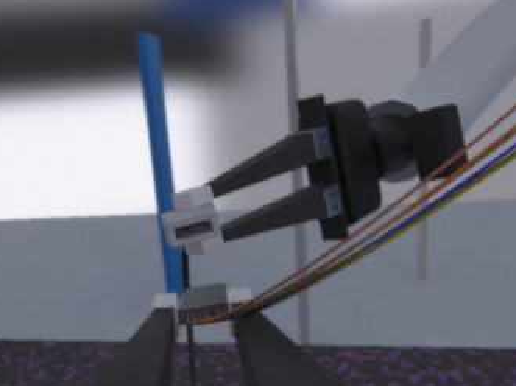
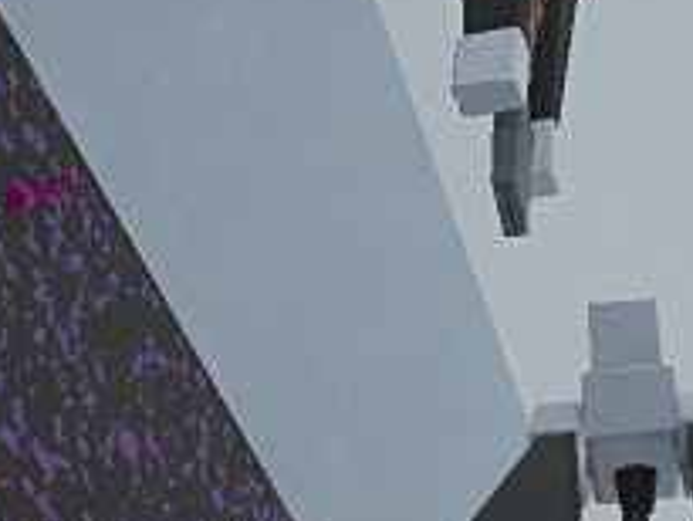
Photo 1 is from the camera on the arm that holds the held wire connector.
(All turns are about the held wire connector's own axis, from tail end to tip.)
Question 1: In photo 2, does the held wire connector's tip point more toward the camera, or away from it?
toward
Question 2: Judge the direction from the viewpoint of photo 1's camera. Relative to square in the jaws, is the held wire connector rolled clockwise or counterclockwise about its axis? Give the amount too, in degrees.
counterclockwise, 8 degrees
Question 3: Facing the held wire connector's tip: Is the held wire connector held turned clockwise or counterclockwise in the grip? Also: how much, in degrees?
clockwise, 8 degrees
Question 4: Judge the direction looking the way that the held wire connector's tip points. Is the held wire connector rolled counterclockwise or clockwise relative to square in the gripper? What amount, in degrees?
counterclockwise, 8 degrees
